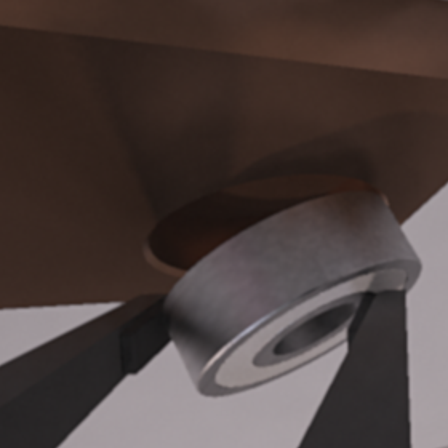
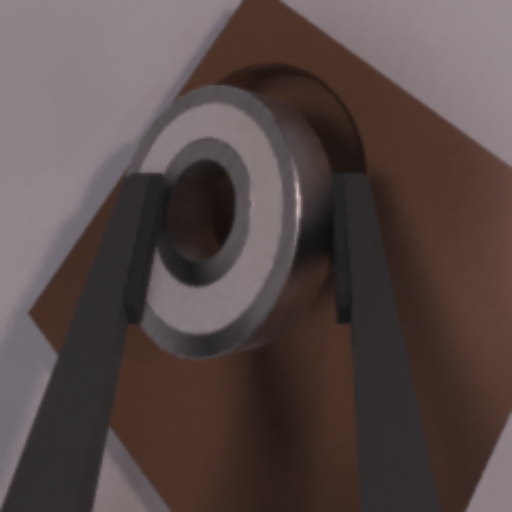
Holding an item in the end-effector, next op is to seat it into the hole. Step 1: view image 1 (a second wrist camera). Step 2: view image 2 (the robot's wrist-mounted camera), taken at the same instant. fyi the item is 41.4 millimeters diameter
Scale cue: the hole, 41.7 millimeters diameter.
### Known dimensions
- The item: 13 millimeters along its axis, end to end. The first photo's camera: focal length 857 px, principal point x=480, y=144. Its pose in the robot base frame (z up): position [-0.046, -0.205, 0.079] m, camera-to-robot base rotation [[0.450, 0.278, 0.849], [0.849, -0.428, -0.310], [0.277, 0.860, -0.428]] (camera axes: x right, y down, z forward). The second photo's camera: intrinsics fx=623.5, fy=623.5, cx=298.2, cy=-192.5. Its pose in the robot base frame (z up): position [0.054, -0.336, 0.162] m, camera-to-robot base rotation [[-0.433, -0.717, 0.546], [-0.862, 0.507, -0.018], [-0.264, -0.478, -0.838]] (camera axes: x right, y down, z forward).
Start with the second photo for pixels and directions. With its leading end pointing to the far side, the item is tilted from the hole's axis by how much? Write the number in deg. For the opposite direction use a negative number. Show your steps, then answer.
Leading end at x=243, y=210
10 mm back along its center line: x=212, y=208
If it were straight, that would be at x=224, y=213
The difference has a component of 13.5 px to the far side
At about 5.13 px/mm, that's 13.5 / 5.13 = 2.6 mm
Its tail end leans asin(2.6 / 10) = 15° that way, so its leading end points to the near side
Answer: -15

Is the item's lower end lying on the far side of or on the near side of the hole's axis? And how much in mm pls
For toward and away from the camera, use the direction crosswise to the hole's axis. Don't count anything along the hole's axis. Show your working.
The second photo: leading end at x=243, y=210, hole at x=265, y=172
The first photo: leading end at x=280, y=262, hole at x=270, y=232
Let g be the gap along the axis, d the offset away from the second photo's camera, and s the offset downward in the second photo
s ≈ 6.0 mm
In the second photo it looks 4.4 mm out along the axis: 0.31 g + 0.95 d - 0.06 s = 4.4
In the first photo it looks 5.4 mm out along the axis: 0.92 g - 0.1 d - 0.38 s = 5.4
Solving: g = 8.6 mm, d = 2.2 mm
Answer: Far side, 2.2 mm

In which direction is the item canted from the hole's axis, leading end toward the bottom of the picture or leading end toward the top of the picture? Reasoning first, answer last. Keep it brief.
Leading end at x=243, y=210
10 mm back along its center line: x=212, y=208
If it were straight, that would be at x=224, y=213
The difference has a component of 5.8 px toward the top of the picture
At about 6.46 px/mm, that's 5.8 / 6.46 = 0.9 mm
Its tail end leans asin(0.9 / 10) = 5° that way, so its leading end points toward the bottom of the picture
Answer: Down

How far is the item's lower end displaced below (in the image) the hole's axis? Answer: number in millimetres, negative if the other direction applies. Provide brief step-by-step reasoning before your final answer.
Leading end at x=243, y=210, hole at x=265, y=172
Gap along the axis ≈ 8.6 mm
Pushed straight in, it lands at x=257, y=207
Its miss has a component of 33.5 px toward the bottom of the picture
Scale that way ≈ 5.57 px/mm
Offset = 33.5 / 5.57 = 6.0 mm
Answer: 6.0
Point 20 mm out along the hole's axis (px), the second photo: x=231, y=174
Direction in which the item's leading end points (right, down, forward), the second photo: [0.51, 0.48, 0.71]
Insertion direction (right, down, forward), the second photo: [0.26, 0.48, 0.84]
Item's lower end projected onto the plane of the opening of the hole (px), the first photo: x=271, y=217
